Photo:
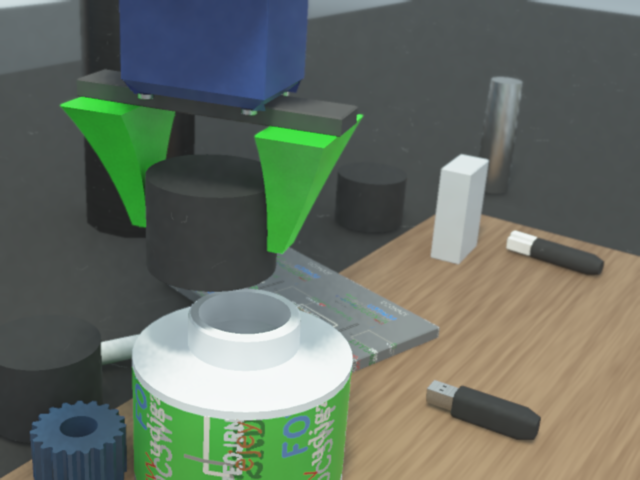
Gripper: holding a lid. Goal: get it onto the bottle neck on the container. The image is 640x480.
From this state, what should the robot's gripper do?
Shift the lid 11.7 mm to the right and 4.4 mm toward the viewer. Then slide it straight on.
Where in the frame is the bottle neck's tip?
(245, 312)
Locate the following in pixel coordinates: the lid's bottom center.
(211, 263)
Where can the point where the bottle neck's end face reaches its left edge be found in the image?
(190, 311)
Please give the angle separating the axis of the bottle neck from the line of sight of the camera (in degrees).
63
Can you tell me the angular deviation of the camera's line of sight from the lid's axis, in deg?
66
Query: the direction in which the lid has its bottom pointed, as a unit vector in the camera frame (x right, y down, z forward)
[-0.07, 0.92, 0.38]
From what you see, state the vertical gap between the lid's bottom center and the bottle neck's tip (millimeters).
15.7
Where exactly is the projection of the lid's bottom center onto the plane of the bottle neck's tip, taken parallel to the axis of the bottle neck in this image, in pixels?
(210, 305)
